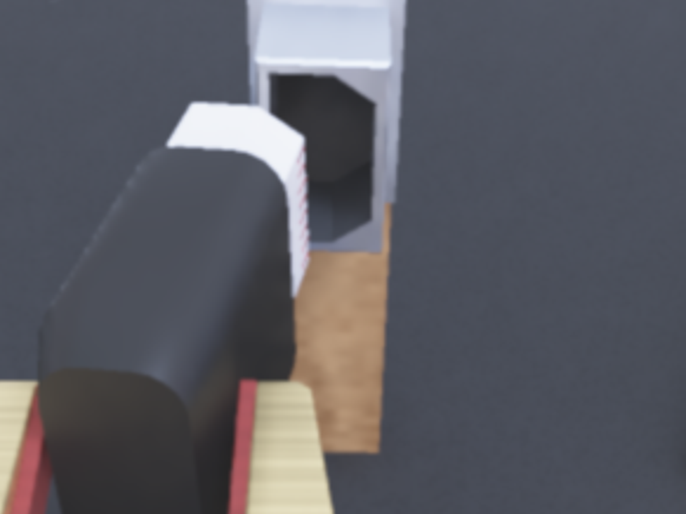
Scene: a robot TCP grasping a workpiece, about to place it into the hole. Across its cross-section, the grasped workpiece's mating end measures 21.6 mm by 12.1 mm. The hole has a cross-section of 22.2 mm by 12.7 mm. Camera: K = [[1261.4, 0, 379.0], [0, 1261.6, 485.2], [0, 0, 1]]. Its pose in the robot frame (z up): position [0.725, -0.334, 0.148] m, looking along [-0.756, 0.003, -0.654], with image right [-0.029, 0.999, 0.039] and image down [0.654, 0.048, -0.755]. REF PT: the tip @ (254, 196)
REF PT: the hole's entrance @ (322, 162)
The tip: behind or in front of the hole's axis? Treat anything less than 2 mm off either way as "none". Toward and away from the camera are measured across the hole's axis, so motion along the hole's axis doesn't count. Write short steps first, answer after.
Tip at (254, 196), hole at (322, 162)
Gap along the axis ≈ 11.2 mm
Pushed straight in, it lands at (260, 151)
Its miss has a component of 3.5 px toward the viewer
Scale that way ≈ 7.62 px/mm
Offset = 3.5 / 7.62 = 0.5 mm
Answer: none
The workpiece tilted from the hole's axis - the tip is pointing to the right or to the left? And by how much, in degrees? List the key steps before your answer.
Tip at (254, 196)
50 mm back along its center line: (126, 475)
If it were straight, that would be at (215, 482)
The difference has a component of 89.3 px to the left
At about 12.03 px/mm, that's 89.3 / 12.03 = 7.4 mm
Its back end leans asin(7.4 / 50) = 9° that way, so its tip points to the right
Answer: Right, 9°
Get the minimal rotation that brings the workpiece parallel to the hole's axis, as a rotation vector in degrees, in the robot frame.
[0, 0, 9]
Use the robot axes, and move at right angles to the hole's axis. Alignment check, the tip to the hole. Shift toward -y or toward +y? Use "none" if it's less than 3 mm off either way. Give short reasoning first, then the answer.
Move to the right ≈ 7.6 mm, along [-0.04, 0.99, -0.09]
Move away from the viewer ≈ 0.5 mm, along [0.00, -0.09, -1.00]
y: 7.6 × 0.99 + 0.5 × -0.09 = 7.5 mm
Answer: +y
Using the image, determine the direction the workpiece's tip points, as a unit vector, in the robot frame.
[-0.99, 0.11, 0.00]
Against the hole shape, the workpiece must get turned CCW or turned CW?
CW
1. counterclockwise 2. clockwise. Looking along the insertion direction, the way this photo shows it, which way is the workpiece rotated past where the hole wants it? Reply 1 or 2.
1
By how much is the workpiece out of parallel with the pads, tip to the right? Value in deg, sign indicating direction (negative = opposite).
8
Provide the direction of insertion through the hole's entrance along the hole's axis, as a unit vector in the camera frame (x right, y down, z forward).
[-0.01, -0.66, 0.76]
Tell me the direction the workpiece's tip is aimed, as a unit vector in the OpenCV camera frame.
[0.14, -0.64, 0.75]
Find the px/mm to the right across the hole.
8.3
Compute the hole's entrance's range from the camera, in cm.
15.8 cm
